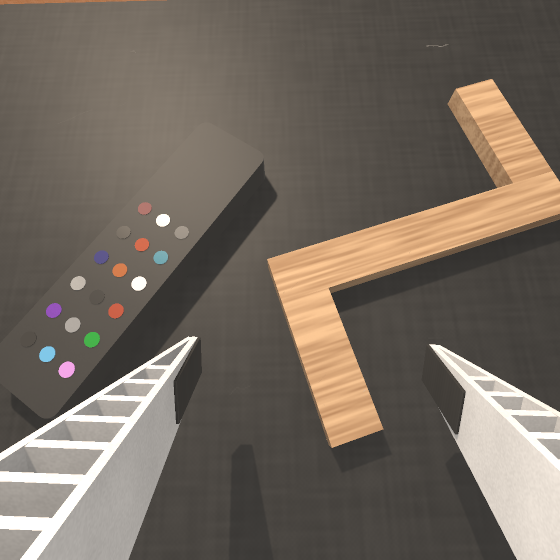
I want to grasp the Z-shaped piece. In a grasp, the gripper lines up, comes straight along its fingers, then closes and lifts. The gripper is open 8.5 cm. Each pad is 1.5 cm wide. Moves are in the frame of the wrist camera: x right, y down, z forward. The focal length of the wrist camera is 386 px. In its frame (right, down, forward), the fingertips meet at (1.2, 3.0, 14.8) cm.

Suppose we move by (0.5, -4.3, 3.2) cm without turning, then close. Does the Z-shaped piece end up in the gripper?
No

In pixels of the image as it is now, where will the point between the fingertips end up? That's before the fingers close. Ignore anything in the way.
(316, 252)

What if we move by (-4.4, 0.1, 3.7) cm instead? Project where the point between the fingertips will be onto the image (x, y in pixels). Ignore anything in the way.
(213, 345)
